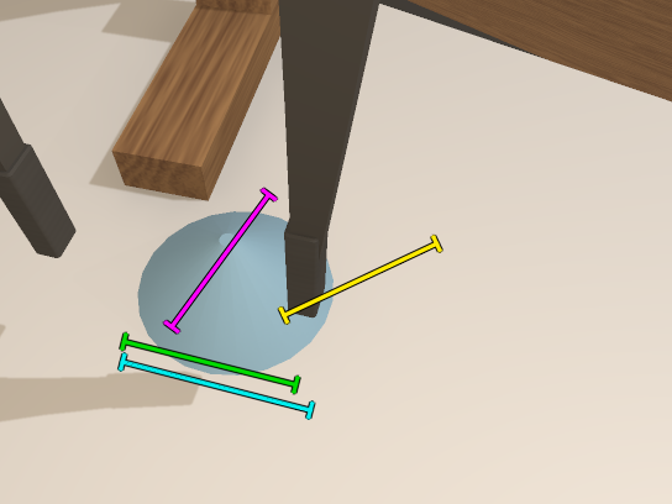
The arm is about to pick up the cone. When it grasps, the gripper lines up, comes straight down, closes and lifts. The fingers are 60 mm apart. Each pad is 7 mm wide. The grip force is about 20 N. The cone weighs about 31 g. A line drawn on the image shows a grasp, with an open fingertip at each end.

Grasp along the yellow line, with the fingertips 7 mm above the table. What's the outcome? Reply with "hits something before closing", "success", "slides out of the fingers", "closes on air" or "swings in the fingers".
hits something before closing
